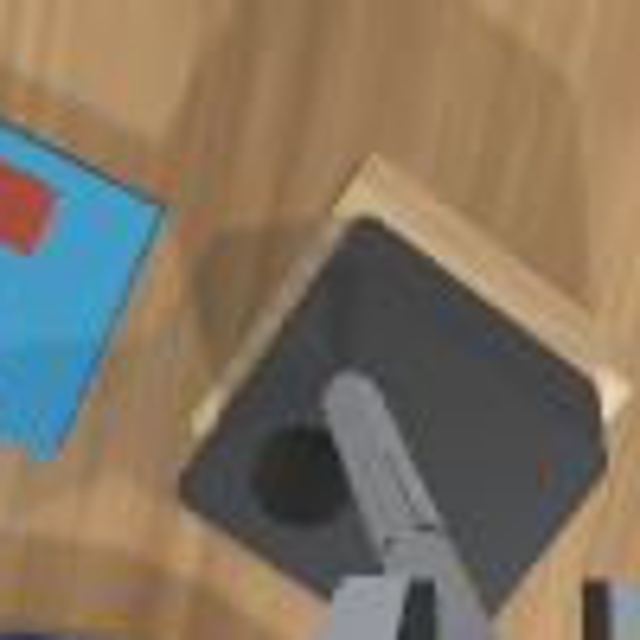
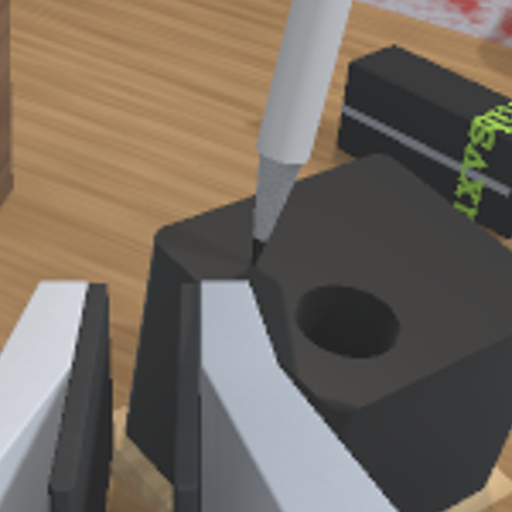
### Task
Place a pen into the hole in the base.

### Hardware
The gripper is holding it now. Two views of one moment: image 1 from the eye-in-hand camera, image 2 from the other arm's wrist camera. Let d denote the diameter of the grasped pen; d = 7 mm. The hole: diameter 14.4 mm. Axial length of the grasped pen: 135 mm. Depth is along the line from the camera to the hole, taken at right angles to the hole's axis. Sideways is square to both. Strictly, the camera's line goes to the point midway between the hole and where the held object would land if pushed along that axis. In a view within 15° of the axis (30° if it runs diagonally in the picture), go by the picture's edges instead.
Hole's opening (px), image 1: [301, 477]
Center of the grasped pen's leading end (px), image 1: [339, 371]
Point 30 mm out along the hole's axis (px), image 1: [270, 549]
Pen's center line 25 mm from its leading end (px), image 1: [359, 421]
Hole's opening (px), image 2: [347, 320]
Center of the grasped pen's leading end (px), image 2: [253, 263]
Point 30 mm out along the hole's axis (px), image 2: [406, 127]
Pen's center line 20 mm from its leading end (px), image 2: [289, 126]
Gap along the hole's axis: 0.2 mm
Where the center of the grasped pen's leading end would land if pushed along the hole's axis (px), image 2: [253, 264]
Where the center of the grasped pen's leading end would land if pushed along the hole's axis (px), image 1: [339, 370]
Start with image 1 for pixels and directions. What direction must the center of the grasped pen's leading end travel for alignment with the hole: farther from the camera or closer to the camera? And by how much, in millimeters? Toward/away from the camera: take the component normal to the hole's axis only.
15.5 mm farther
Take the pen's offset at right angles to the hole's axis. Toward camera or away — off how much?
15.5 mm toward the camera.
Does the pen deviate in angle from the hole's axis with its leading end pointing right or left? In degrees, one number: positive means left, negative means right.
11
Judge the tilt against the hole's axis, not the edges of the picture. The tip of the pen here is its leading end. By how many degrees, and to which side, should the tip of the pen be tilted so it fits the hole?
11° to the right
